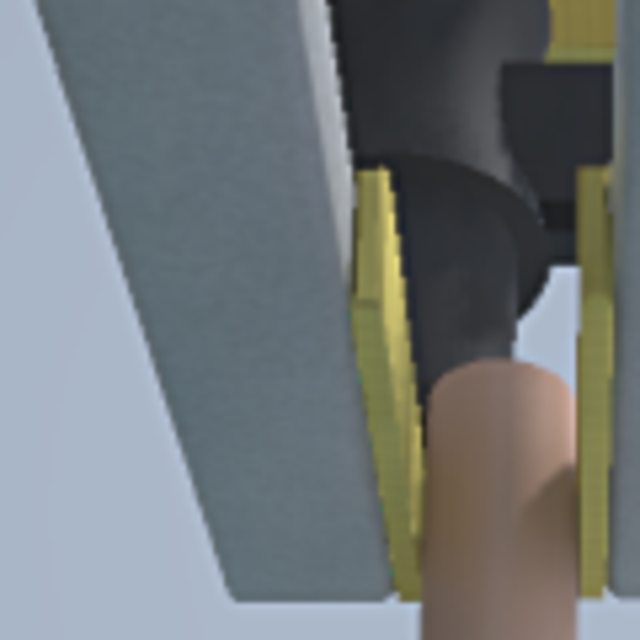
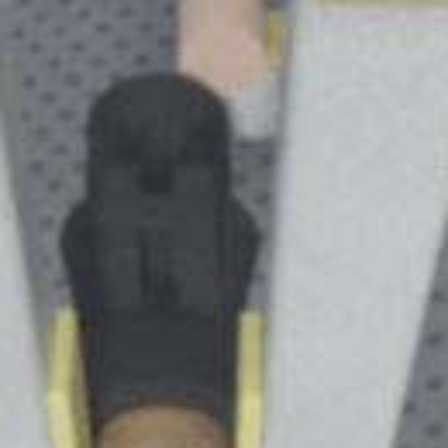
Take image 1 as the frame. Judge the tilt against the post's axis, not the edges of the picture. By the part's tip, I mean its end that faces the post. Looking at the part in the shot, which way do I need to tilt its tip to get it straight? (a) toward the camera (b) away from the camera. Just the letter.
a
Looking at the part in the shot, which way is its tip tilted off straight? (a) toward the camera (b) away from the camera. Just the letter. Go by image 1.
b
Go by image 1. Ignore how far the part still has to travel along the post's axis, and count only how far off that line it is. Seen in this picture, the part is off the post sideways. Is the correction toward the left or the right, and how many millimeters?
Toward the right, 8.9 mm
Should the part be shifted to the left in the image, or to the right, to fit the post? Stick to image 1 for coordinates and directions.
It should be shifted to the right.
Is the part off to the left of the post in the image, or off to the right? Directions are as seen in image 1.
It's off to the left.
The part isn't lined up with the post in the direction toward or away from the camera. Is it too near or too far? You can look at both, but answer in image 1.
Too far
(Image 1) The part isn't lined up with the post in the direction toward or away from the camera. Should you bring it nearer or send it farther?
Nearer
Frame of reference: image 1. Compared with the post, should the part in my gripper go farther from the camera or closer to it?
It should go closer to the camera.
